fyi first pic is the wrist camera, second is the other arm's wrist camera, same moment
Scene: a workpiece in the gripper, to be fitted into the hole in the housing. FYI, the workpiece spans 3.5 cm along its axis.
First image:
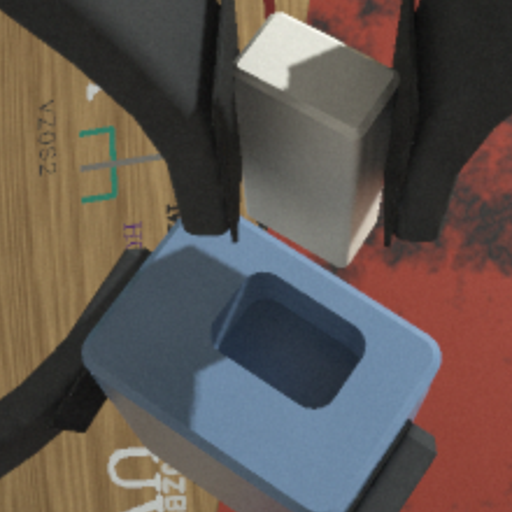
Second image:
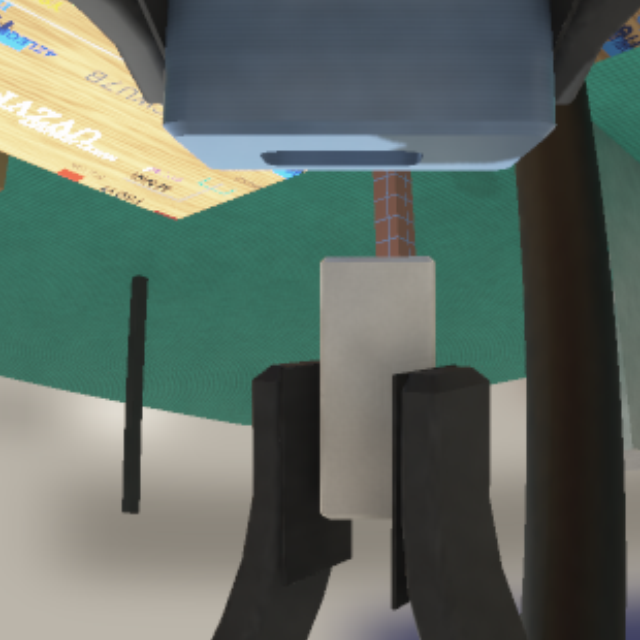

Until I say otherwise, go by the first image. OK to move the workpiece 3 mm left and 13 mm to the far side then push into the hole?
Not yet. That move goes the wrong way. Turn the workpiece 2 deg clockwise, as seen from its back end. Move the workpiece 3 mm left and 13 mm to the near side. Then slide it straight in.
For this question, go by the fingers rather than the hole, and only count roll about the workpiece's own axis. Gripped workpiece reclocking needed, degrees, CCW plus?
+30°
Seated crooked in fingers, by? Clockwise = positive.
+30°
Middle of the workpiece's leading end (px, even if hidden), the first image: (311, 216)
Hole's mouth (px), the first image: (287, 339)
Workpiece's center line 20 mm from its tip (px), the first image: (313, 143)
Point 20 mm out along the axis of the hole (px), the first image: (286, 288)
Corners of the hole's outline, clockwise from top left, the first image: (257, 262), (375, 338), (320, 418), (200, 339)
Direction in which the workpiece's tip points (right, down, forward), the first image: [-0.01, 0.33, 0.95]
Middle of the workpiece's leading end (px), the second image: (378, 257)
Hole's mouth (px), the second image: (341, 159)
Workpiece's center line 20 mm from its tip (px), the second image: (378, 403)
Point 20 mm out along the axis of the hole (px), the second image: (341, 321)
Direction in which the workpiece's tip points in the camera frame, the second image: [0.00, -0.99, 0.15]
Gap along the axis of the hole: 12 mm
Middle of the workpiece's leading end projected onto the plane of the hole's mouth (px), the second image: (378, 172)
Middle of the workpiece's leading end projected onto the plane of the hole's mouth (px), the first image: (310, 250)
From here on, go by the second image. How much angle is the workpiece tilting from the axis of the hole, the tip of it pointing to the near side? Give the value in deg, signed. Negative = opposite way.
0
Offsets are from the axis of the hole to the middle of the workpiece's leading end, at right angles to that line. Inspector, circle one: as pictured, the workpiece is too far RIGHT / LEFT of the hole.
Right
